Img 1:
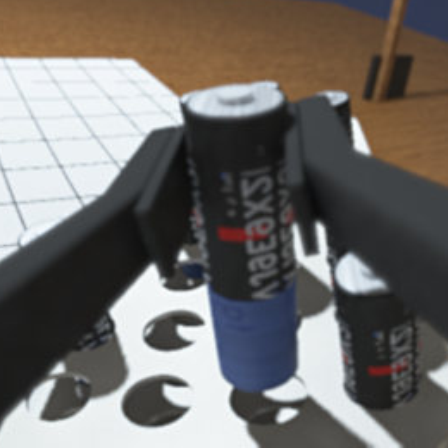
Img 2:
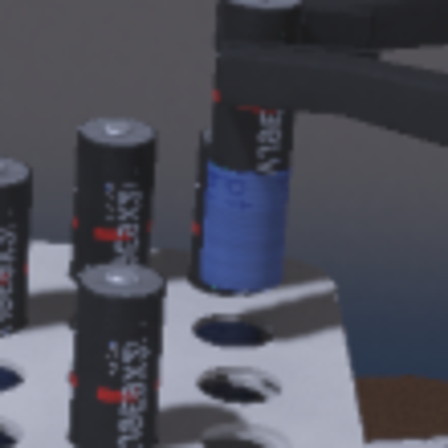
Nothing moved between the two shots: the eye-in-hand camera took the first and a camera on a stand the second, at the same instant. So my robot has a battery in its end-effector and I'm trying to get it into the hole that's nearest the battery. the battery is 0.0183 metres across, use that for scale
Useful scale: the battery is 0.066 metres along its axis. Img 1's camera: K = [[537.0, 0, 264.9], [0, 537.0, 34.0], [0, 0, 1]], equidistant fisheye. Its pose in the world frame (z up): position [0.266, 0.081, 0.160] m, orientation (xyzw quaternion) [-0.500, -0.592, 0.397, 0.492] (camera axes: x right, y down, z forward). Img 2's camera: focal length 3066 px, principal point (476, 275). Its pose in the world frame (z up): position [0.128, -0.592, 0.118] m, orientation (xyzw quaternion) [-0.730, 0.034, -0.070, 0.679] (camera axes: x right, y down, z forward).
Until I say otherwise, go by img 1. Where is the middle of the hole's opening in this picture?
(267, 395)

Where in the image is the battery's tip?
(259, 364)

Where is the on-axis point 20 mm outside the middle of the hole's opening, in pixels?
(253, 340)

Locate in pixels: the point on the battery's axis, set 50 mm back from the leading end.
(241, 176)

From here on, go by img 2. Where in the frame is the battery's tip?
(241, 279)

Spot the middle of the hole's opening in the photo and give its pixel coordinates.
(233, 330)

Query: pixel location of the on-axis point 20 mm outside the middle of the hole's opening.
(240, 250)

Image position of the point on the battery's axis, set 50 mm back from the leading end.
(257, 64)

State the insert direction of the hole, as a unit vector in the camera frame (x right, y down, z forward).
[-0.10, 0.91, 0.40]

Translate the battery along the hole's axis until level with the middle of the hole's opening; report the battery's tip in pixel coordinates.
(237, 331)

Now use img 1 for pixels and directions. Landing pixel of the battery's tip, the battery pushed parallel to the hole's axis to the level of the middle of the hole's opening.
(267, 397)

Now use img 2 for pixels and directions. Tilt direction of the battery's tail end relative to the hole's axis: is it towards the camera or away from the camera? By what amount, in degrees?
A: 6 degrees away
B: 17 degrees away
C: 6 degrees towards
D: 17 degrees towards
A

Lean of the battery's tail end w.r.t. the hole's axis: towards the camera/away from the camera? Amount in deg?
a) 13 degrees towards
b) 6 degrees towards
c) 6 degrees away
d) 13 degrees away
c

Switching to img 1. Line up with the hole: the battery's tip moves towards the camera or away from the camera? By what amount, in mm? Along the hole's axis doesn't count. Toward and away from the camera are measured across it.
Away, 0.8 mm

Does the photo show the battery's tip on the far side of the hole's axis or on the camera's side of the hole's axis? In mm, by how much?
Camera's side, 0.8 mm

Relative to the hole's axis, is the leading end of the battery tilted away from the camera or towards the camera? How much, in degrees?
Away, 1 degree
